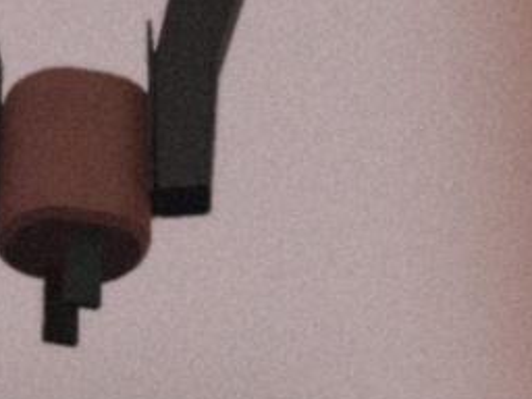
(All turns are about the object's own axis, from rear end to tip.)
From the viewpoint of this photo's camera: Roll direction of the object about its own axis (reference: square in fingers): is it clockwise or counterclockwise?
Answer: Clockwise

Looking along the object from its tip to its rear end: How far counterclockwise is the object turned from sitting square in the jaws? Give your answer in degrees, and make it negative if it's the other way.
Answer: -22.8

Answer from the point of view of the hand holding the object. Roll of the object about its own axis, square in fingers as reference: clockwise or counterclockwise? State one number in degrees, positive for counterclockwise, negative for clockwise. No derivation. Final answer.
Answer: 22.8
